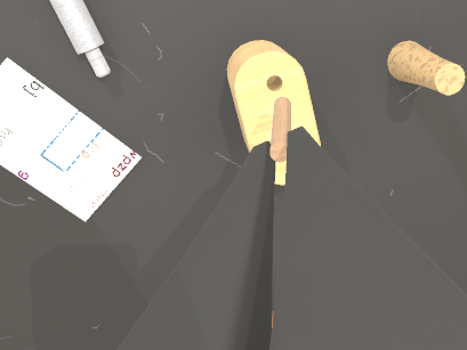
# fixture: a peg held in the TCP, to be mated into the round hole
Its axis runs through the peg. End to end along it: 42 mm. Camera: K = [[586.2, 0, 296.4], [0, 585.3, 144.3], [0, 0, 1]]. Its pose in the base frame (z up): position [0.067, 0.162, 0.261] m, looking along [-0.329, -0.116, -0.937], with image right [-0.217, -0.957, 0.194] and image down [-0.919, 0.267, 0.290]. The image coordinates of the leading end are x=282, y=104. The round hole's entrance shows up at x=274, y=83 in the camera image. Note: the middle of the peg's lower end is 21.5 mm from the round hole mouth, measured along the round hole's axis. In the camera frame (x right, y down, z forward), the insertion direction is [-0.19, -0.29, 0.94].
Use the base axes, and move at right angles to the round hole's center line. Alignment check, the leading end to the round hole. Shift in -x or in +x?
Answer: +x

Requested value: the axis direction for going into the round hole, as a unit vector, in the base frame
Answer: [0.00, 0.00, -1.00]

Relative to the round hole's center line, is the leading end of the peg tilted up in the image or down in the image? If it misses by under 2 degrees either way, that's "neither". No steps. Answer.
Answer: up

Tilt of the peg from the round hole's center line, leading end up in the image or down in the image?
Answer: up

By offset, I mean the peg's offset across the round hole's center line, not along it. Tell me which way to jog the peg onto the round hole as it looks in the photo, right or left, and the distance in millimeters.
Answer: Right, 0.8 millimeters

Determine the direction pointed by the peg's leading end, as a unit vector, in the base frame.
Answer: [0.02, -0.19, -0.98]

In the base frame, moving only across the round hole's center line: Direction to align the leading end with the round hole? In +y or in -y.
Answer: -y

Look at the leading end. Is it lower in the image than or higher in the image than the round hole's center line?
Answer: lower

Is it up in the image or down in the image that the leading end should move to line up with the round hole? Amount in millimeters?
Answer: 2.8 mm up
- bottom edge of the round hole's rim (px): x=274, y=91
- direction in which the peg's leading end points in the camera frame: [-0.01, -0.36, 0.93]
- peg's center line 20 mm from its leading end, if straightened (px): x=294, y=120
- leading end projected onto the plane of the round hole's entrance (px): x=272, y=91
